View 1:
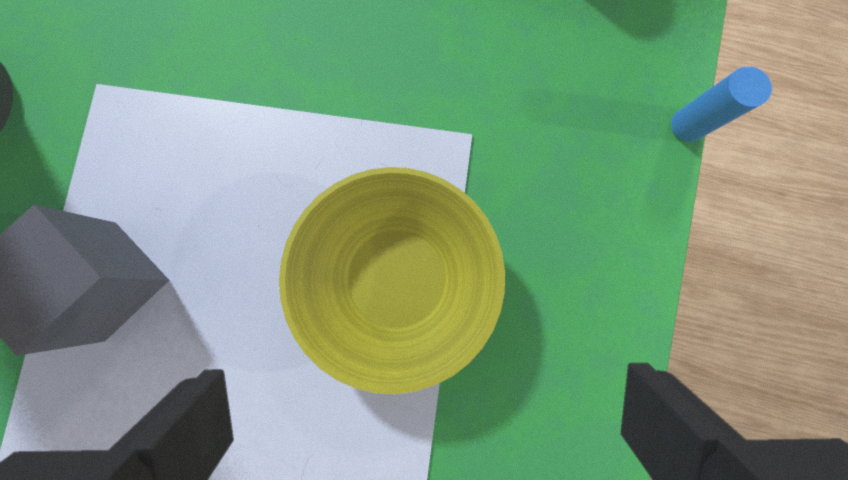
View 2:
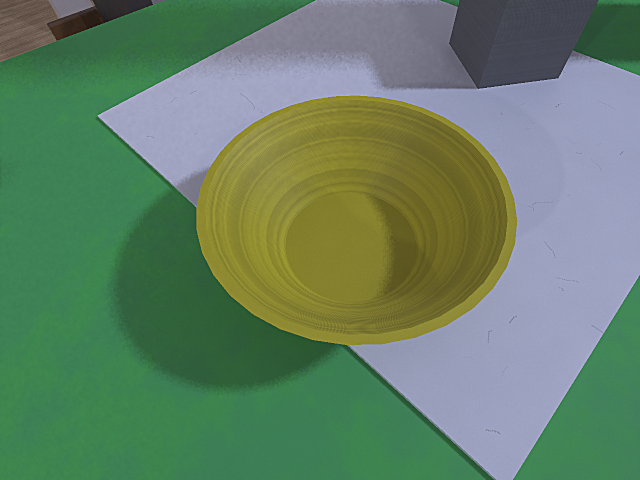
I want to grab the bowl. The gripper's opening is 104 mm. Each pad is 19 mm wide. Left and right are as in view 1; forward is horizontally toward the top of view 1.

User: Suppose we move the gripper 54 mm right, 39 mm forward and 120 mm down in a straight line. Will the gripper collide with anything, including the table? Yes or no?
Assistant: No
